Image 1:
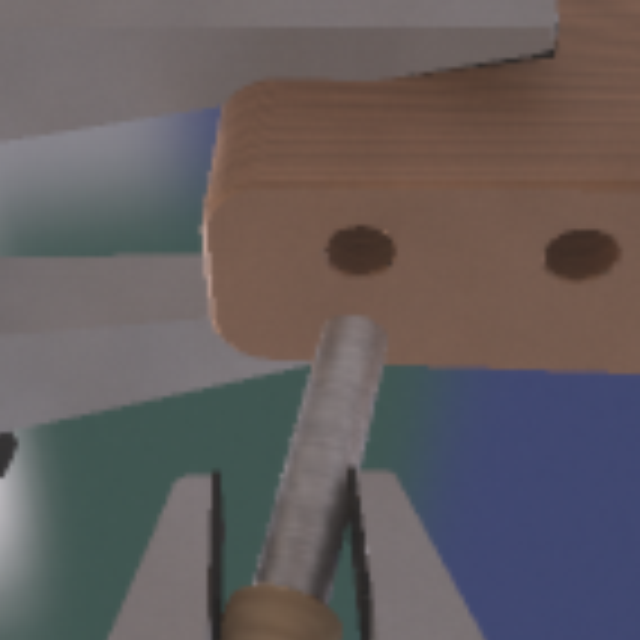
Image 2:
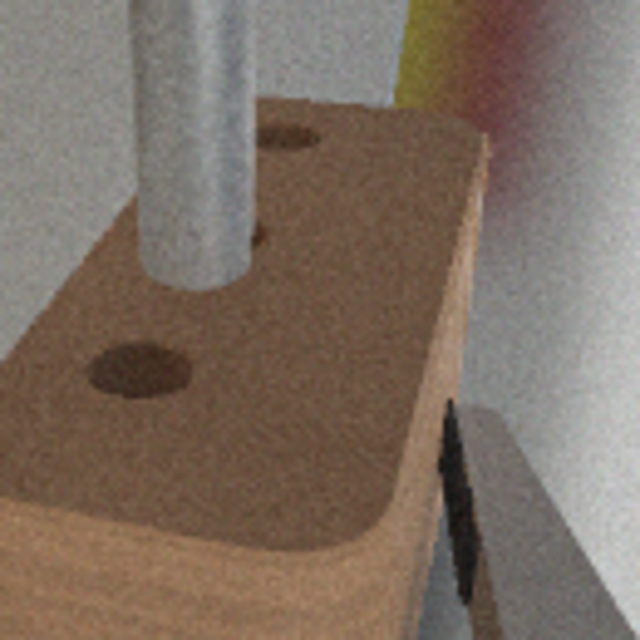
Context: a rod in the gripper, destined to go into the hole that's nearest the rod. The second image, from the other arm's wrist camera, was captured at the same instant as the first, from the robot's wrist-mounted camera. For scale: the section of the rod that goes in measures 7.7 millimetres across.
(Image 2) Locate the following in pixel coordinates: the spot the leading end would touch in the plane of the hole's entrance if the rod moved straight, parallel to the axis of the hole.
(193, 377)
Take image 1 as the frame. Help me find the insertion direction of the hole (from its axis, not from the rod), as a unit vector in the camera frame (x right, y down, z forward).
[0.17, -0.76, 0.63]
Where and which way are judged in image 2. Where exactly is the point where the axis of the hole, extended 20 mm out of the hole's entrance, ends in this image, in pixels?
(137, 113)
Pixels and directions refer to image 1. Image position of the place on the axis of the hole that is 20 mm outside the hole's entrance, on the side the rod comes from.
(352, 380)
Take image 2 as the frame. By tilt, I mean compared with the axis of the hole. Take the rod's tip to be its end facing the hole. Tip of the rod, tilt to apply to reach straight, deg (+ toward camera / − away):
7.8°
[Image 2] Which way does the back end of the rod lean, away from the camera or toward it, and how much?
Toward the camera, 7.8 degrees.
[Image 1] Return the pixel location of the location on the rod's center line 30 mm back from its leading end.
(301, 552)
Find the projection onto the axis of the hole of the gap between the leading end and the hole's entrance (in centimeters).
1.0 cm
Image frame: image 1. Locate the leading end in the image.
(354, 337)
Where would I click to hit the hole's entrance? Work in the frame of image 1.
(359, 252)
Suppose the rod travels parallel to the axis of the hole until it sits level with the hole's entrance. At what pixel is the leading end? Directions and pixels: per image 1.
(358, 278)
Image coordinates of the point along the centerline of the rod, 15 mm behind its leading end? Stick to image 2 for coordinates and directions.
(192, 61)
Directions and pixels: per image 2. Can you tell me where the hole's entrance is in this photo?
(138, 367)
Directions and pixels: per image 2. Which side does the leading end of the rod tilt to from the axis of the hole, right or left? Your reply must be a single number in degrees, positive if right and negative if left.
+2.1
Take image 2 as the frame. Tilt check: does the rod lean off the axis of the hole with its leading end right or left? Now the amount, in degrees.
Right, 2.1°
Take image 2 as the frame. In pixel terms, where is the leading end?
(196, 257)
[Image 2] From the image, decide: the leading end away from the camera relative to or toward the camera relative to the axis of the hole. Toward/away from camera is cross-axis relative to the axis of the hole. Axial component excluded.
Toward
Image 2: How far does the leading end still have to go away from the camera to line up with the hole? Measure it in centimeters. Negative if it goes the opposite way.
+0.1
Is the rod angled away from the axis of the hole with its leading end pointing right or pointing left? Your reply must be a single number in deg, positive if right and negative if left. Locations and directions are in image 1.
+8.1
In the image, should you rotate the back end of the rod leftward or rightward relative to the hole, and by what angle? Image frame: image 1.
Rightward, 8.1°
